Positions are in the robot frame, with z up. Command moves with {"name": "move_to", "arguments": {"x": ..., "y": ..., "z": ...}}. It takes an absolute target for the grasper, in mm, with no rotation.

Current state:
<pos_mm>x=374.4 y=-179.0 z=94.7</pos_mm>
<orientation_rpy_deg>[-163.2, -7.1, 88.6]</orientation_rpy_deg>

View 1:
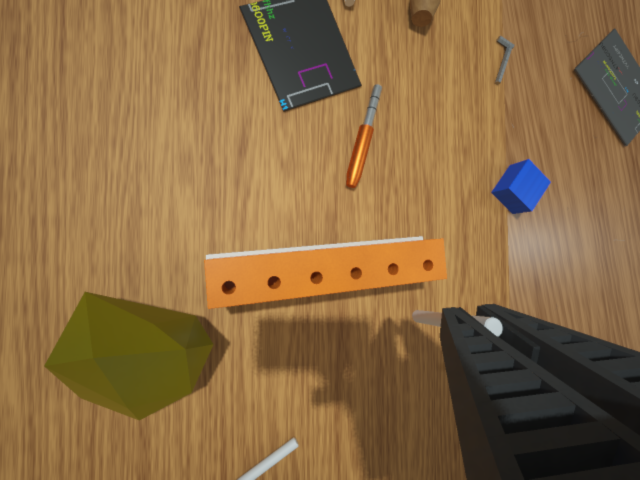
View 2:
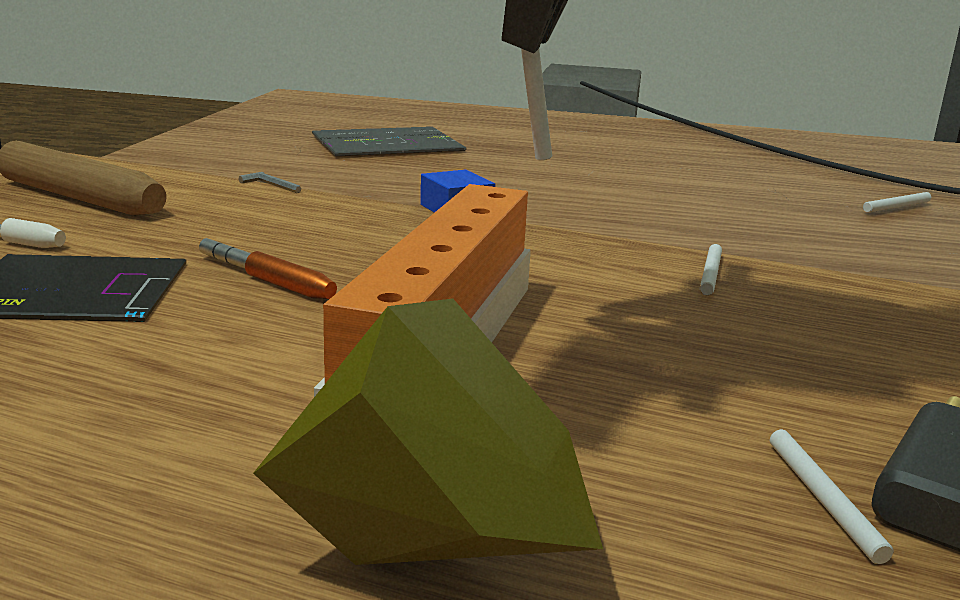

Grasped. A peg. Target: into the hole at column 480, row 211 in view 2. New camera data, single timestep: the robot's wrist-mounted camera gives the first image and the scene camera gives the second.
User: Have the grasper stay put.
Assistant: {"name": "move_to", "arguments": {"x": 374.4, "y": -179.0, "z": 94.7}}
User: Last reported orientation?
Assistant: [-163.2, -7.1, 88.6]
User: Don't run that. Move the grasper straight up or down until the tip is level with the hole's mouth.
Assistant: {"name": "move_to", "arguments": {"x": 374.4, "y": -179.0, "z": 74.6}}
